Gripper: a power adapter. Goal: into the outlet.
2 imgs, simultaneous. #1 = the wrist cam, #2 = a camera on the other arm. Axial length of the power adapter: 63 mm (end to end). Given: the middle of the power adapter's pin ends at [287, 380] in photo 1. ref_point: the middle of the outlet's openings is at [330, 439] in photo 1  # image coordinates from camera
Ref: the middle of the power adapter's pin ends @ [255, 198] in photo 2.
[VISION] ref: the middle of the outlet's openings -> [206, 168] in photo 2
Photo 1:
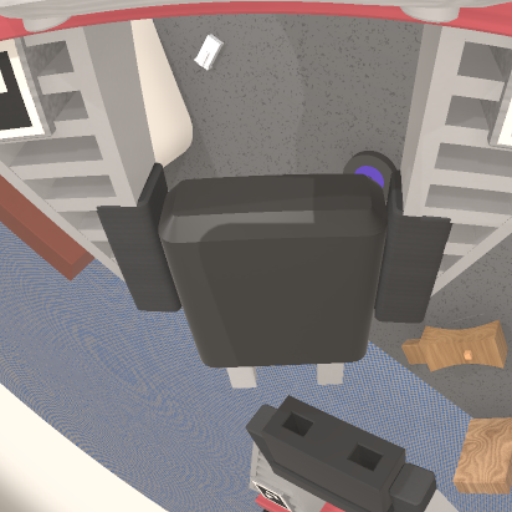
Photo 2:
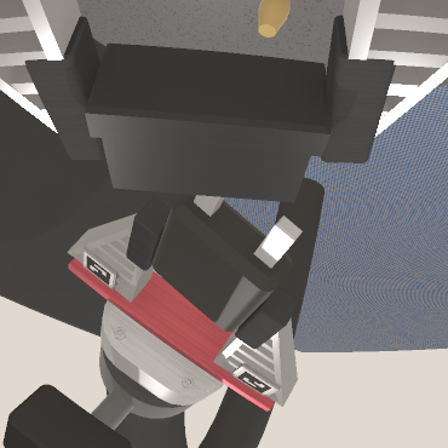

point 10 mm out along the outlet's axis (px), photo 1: [325, 420]
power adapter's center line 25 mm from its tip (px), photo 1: [281, 326]
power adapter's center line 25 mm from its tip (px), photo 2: [228, 242]
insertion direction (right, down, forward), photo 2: [0.19, -0.53, -0.82]
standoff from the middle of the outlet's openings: 16.1 mm
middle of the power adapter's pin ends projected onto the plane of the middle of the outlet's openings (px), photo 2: [264, 162]
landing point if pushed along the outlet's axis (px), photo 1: [298, 413]
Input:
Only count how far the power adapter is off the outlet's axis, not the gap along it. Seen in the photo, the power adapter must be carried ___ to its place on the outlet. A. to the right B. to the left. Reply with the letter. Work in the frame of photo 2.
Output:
B
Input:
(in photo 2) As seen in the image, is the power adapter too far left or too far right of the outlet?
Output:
Too far right
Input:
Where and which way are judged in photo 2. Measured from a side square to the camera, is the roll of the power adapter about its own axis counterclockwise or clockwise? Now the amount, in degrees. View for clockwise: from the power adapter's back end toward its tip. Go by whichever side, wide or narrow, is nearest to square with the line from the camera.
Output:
10° counterclockwise
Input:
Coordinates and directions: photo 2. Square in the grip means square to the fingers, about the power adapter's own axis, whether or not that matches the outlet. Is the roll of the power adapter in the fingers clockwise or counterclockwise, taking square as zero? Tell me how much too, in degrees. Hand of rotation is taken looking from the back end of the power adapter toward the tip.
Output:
6° counterclockwise
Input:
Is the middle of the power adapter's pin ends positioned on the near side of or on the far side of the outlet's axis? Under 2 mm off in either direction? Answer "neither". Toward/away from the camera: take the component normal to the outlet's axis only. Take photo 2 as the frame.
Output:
far side
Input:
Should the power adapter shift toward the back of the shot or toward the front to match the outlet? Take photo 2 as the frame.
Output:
Toward the front
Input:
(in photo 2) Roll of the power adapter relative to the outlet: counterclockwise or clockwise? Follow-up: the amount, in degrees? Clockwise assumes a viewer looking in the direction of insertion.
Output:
36° counterclockwise
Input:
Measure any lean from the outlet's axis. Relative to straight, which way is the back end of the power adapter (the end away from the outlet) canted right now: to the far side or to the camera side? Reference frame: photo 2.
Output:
Camera side
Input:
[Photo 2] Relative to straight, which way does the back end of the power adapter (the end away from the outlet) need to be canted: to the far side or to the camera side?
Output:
Far side
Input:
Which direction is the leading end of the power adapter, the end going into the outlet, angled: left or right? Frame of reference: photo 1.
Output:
left
